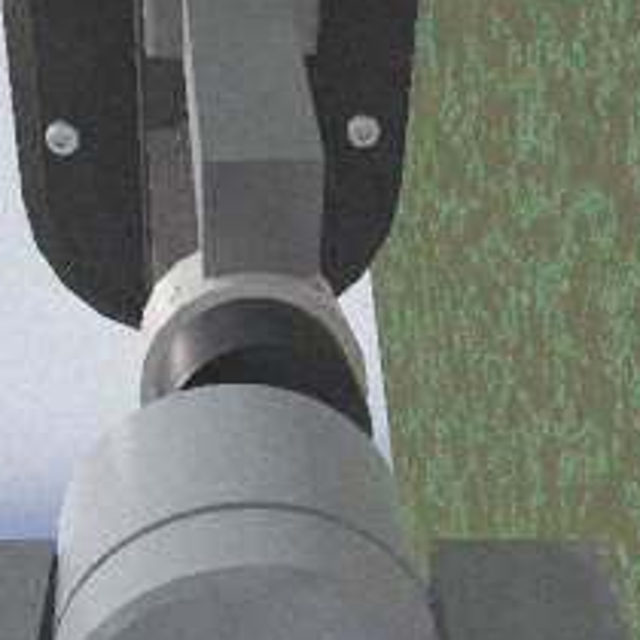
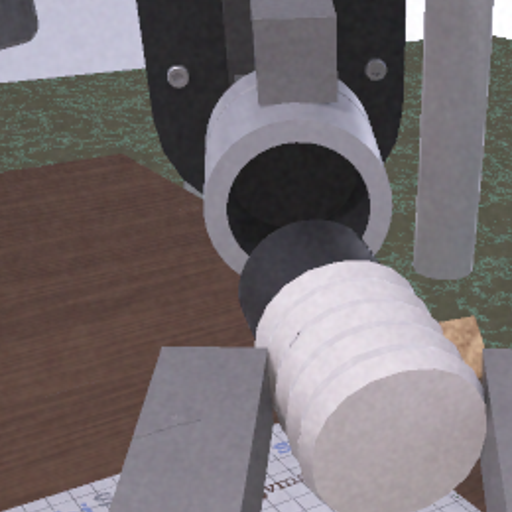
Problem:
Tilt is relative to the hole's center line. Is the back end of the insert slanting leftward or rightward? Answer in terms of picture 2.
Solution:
It slants rightward.
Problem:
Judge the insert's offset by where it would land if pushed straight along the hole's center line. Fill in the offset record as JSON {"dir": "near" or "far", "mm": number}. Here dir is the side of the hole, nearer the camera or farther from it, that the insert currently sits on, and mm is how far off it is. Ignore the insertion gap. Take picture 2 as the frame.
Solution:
{"dir": "far", "mm": 3.6}
